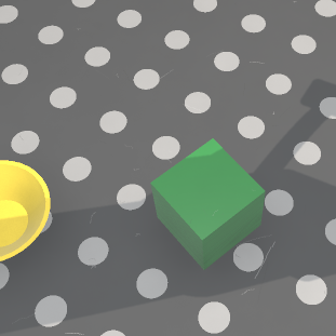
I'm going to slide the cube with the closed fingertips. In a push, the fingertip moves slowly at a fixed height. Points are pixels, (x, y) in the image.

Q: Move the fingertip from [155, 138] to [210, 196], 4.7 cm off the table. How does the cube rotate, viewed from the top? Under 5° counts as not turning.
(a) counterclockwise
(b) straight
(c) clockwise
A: b
